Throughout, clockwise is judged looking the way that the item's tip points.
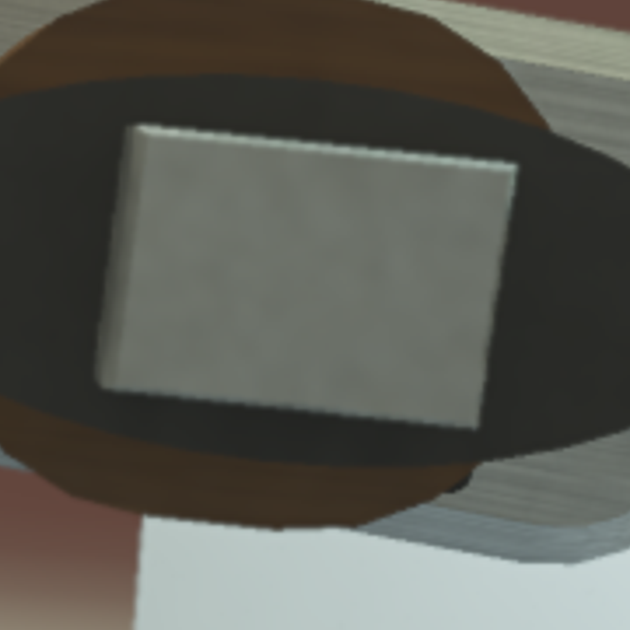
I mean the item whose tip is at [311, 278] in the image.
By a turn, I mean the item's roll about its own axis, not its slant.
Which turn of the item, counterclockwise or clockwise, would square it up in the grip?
counterclockwise
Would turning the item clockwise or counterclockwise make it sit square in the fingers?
counterclockwise
